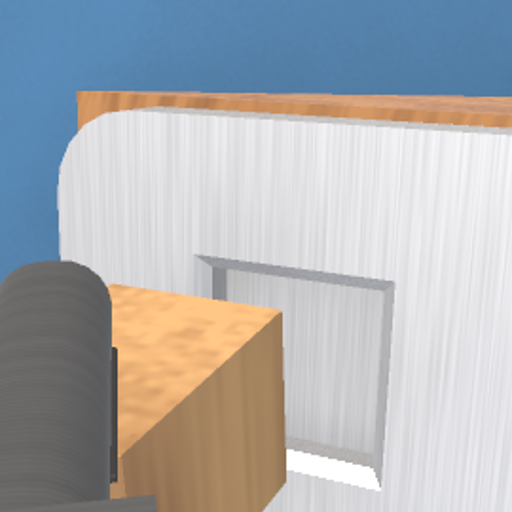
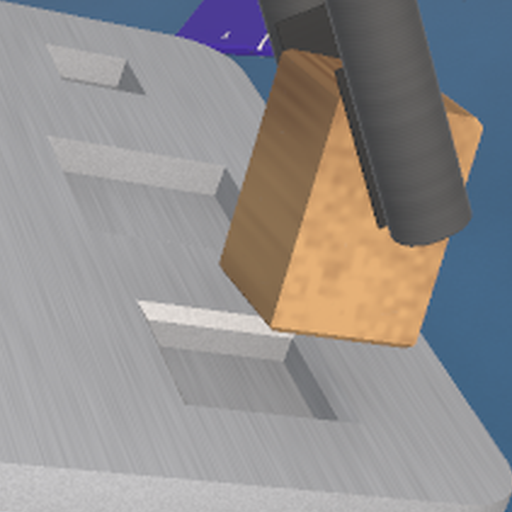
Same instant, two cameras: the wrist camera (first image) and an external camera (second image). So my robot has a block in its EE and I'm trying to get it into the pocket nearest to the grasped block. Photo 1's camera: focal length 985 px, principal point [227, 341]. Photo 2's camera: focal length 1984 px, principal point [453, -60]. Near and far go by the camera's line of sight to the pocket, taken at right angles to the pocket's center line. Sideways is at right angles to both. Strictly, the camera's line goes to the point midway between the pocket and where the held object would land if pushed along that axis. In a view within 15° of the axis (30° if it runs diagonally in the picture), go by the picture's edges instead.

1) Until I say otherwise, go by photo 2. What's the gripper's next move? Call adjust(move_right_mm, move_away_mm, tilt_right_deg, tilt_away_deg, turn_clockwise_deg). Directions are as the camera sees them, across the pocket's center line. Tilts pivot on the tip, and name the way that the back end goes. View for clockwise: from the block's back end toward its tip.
adjust(-6.6, -2.4, 4, -7, 0)
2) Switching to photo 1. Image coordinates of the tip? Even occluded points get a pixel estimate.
[203, 378]
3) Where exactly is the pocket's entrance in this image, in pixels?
[285, 371]
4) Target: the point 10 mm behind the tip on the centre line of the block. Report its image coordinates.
[163, 414]
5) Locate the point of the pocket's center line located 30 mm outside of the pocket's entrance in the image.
[172, 453]
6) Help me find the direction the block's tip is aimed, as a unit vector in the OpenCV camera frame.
[0.46, -0.40, 0.79]
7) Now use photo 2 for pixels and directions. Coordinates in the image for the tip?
[313, 310]
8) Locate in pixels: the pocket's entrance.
[247, 360]
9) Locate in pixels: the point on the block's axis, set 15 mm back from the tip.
[341, 218]
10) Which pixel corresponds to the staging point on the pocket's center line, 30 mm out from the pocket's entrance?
[312, 187]
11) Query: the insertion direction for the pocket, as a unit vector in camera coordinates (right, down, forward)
[-0.35, 0.91, 0.23]
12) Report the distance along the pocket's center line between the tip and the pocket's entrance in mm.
10 mm
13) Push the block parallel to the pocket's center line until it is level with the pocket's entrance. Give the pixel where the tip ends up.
[290, 369]
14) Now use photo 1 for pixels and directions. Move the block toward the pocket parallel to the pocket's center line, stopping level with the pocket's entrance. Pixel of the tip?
[239, 355]
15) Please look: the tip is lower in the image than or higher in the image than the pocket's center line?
Higher
